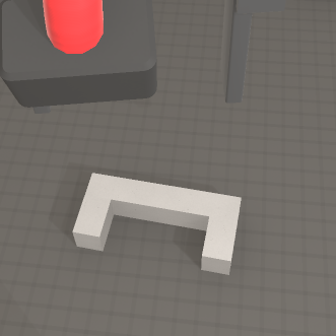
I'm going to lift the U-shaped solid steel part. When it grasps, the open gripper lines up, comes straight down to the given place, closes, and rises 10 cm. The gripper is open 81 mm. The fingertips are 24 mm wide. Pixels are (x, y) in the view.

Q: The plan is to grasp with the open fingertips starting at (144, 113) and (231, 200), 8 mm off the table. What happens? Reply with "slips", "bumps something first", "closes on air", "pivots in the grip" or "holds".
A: bumps something first
